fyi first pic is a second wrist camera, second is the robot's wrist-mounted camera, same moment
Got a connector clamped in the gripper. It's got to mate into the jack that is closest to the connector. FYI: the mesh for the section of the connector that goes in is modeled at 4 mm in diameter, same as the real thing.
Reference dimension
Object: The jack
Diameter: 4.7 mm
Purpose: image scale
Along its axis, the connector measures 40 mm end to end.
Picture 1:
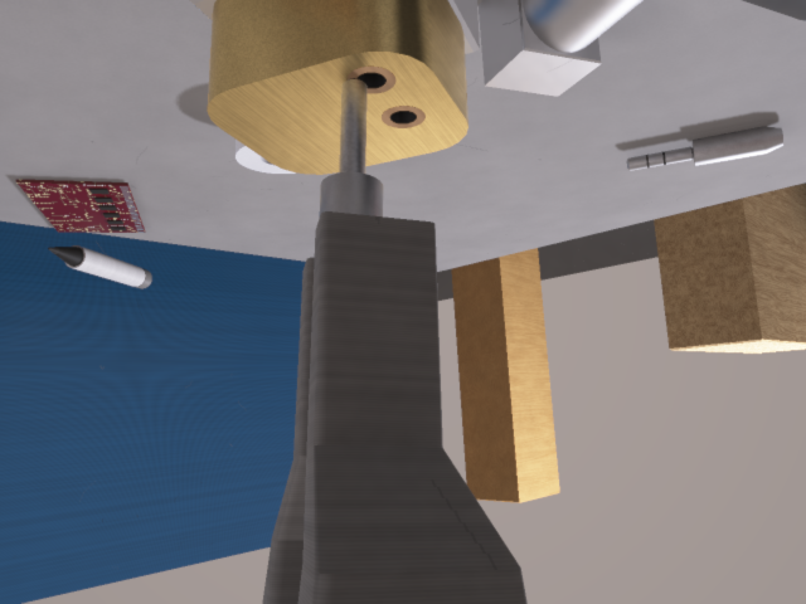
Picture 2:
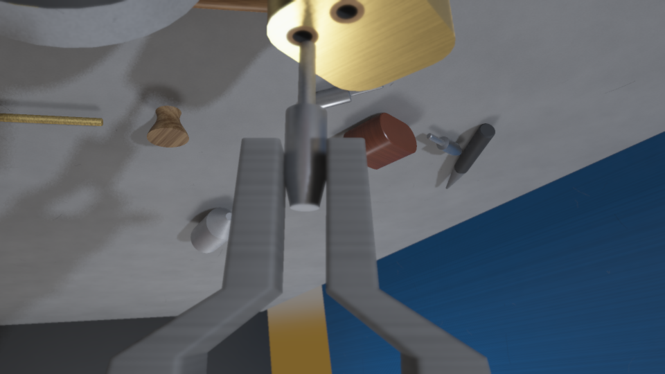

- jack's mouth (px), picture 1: [371, 80]
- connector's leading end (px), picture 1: [354, 83]
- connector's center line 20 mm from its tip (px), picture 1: [351, 198]
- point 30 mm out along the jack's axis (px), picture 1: [373, 262]
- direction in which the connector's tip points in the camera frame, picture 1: [0.00, -0.96, 0.29]
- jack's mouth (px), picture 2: [302, 36]
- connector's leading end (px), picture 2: [307, 43]
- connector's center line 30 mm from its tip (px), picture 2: [305, 163]
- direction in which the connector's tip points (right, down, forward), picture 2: [0.00, -0.96, 0.29]
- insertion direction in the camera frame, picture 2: [-0.05, -0.95, 0.32]
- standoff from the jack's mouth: 0.2 mm
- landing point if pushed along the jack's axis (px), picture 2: [307, 43]
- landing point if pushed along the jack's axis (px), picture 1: [354, 82]
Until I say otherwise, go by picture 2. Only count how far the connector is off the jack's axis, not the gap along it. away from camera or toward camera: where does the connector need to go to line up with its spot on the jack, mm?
toward camera, 2.5 mm
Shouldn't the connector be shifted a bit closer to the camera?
Yes
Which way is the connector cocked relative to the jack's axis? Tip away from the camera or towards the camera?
towards
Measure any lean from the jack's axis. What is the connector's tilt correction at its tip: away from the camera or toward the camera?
The tip needs 2° away from the camera.
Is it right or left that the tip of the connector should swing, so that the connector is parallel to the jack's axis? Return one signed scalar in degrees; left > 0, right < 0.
+3
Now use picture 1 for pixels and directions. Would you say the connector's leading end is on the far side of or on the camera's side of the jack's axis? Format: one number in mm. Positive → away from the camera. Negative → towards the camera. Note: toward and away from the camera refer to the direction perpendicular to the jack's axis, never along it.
+0.6
